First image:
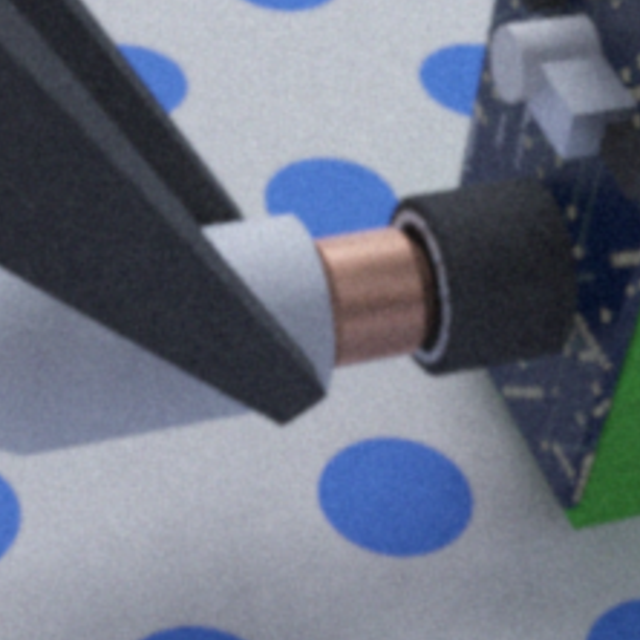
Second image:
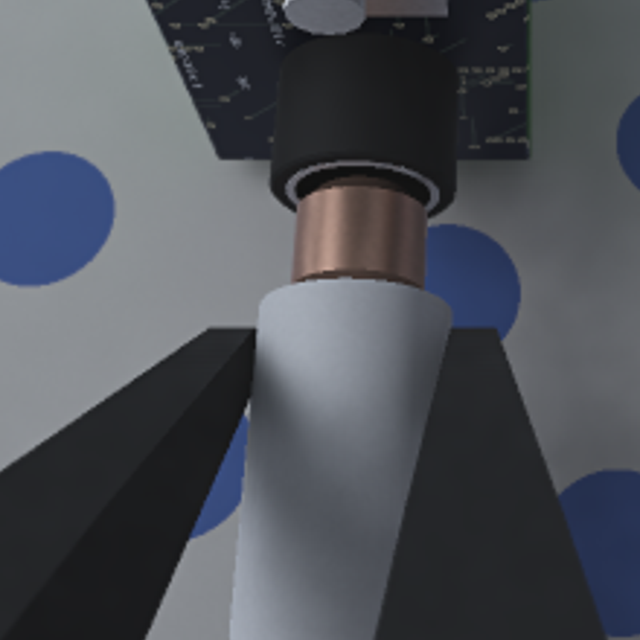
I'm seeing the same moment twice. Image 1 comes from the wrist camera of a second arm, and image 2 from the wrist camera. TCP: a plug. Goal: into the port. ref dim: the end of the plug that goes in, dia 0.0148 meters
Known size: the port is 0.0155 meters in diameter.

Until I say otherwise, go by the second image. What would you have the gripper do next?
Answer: It's lined up and straight, so guide it straight in.
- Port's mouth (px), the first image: (417, 287)
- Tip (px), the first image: (416, 288)
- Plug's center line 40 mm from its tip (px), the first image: (76, 348)
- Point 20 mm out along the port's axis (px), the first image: (252, 316)
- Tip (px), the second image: (363, 195)
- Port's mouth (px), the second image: (363, 193)
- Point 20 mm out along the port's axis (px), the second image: (353, 363)
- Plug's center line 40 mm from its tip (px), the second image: (342, 556)
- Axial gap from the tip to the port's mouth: 0 mm
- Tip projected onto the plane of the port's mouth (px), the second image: (363, 194)
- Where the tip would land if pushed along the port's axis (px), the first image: (417, 288)
